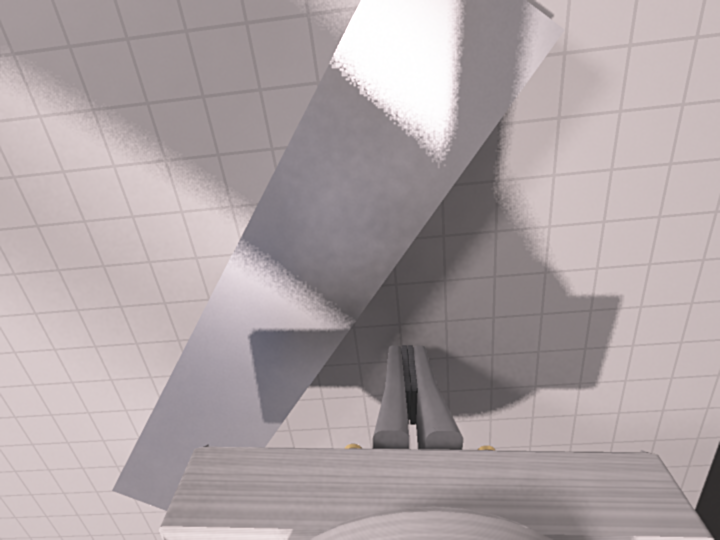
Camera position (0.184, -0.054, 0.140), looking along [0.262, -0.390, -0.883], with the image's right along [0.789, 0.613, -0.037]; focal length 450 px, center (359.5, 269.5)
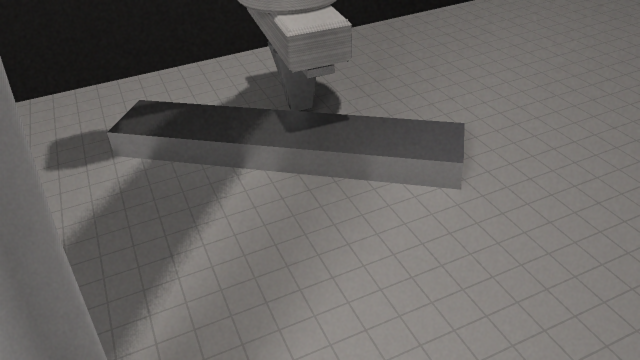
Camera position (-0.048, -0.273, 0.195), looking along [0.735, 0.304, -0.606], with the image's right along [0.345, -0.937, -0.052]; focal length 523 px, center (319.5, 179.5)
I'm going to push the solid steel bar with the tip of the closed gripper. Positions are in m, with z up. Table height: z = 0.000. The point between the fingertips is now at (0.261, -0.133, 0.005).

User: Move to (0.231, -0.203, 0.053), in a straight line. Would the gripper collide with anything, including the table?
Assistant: No
